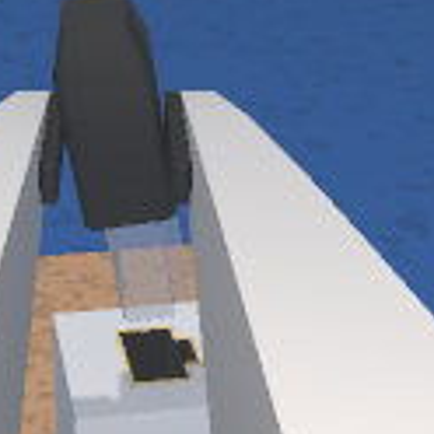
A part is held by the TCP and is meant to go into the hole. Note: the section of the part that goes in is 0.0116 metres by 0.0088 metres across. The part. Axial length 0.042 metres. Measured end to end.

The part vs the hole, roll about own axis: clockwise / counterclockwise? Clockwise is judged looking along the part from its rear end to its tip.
Clockwise
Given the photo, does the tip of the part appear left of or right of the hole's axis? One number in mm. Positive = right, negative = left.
-0.7
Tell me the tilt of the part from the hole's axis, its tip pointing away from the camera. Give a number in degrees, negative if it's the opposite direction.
5
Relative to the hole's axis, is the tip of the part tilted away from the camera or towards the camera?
Away
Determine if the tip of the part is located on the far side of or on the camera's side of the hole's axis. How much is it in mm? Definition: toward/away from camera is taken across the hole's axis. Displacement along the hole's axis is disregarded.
0.5 mm to the camera's side
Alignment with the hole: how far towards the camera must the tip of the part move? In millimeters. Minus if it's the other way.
-0.5
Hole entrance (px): (152,354)
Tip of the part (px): (148,294)
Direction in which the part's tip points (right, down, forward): [0.17, 0.90, 0.40]
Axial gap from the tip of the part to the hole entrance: 9.6 mm
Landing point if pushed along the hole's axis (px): (147,356)
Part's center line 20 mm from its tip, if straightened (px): (149,157)
